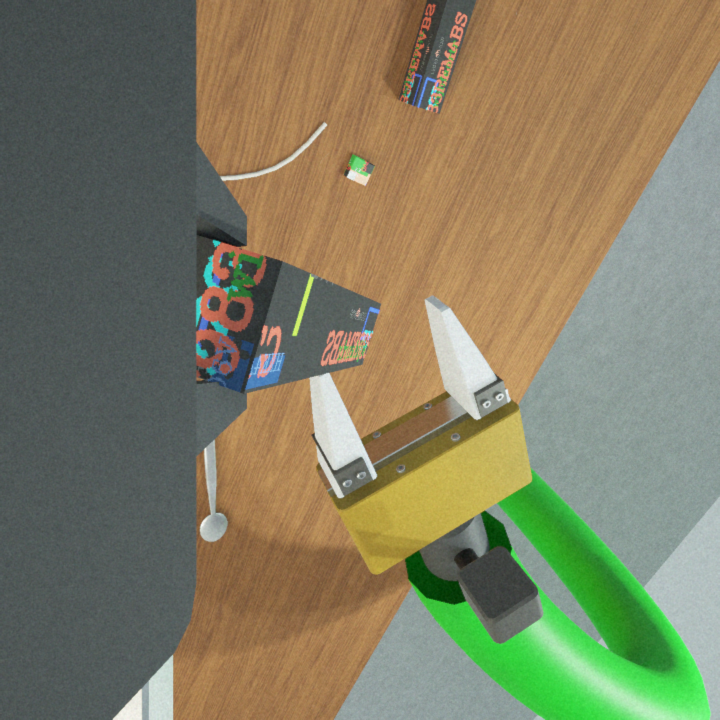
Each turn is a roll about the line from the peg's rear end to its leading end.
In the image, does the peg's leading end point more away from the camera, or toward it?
away
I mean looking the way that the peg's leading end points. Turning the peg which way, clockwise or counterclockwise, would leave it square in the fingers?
counterclockwise
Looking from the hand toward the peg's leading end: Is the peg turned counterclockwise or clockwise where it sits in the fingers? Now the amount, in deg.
clockwise, 17.9 deg
